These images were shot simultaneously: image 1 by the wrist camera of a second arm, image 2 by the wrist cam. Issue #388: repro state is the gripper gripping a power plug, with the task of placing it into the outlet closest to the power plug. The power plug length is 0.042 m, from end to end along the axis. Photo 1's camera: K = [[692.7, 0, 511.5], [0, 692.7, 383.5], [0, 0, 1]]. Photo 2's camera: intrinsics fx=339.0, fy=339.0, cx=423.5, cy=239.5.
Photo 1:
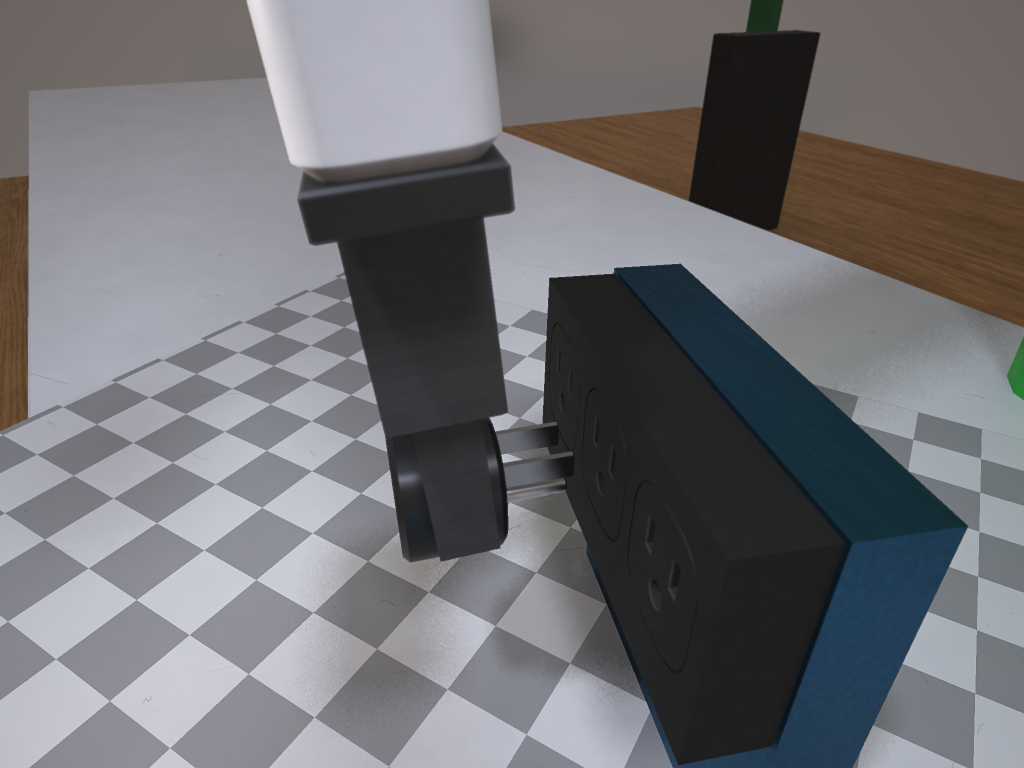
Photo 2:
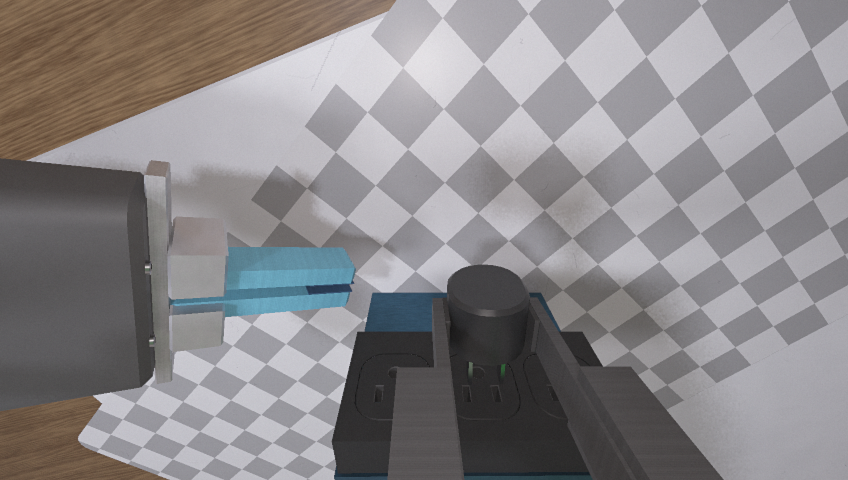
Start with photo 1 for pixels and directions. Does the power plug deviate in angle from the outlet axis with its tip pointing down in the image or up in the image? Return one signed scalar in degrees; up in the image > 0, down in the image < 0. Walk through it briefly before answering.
Tip at (565, 464)
30 mm back along its center line: (445, 485)
If it were straight, that would be at (444, 478)
The difference has a component of 6.8 px down in the image
At about 4.2 px/mm, that's 6.8 / 4.2 = 1.6 mm
Its back end leans asin(1.6 / 30) = 3° that way, so its tip points up in the image
Final answer: +3
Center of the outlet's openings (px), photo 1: (602, 463)
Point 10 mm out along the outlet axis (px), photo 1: (563, 468)
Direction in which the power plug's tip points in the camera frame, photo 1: [0.97, -0.14, 0.19]
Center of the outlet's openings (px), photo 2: (479, 383)
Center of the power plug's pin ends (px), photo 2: (482, 369)
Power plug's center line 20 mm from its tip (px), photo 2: (484, 332)
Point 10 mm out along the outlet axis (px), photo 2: (481, 367)
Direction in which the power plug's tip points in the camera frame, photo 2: [0.03, 0.90, 0.43]
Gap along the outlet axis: 9.5 mm
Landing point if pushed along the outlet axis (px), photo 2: (480, 384)
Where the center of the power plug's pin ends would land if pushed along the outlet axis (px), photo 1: (602, 460)
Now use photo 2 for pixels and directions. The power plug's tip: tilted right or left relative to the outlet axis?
Right
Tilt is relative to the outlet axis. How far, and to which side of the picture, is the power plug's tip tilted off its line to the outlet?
3° to the right
